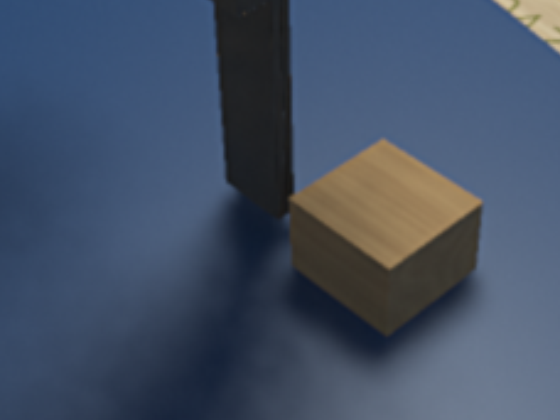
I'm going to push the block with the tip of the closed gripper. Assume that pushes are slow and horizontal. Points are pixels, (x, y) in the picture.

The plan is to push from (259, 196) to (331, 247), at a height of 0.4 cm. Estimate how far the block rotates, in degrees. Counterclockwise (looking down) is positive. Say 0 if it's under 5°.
17
